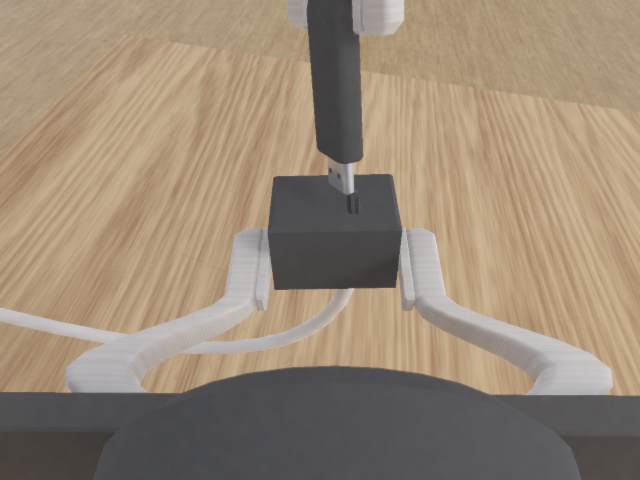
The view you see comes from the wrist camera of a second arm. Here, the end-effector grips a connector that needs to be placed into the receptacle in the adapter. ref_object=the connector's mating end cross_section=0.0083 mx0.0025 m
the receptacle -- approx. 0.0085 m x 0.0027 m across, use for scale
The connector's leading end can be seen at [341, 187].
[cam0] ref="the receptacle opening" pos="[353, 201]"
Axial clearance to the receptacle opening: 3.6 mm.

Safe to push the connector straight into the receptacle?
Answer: Not yet. Swing the connector's back end 3° right and 14° toward the camera, pivoting on its tip. Turn it 26° clockwise, as seen from its back end. Move the connector 2.5 mm right. Then push it straight in.

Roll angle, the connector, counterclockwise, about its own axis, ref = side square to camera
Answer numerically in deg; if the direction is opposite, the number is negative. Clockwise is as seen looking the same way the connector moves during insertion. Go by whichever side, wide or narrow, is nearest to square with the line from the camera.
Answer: 26

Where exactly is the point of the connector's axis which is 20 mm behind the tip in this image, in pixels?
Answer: [335, 86]

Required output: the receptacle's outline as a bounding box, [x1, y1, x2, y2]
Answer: [346, 188, 360, 214]

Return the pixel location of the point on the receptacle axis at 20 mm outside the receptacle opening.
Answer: [355, 113]

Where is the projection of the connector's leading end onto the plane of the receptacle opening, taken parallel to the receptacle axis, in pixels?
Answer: [341, 201]

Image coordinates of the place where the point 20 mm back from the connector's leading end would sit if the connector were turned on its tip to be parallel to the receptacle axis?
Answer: [341, 95]

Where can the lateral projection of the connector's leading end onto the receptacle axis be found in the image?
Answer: [353, 187]

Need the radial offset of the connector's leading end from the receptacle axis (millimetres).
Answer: 2.5
